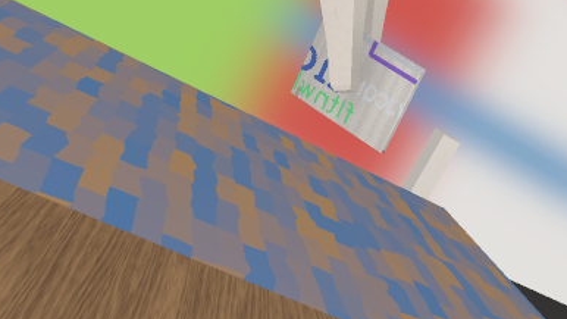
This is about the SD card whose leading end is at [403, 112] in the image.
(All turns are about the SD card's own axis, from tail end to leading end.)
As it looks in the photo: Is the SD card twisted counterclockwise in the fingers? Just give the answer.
Yes
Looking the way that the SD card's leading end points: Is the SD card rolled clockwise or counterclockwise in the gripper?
Clockwise
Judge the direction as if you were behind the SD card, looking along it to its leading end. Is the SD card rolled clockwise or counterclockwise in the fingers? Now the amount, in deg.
9.4° clockwise
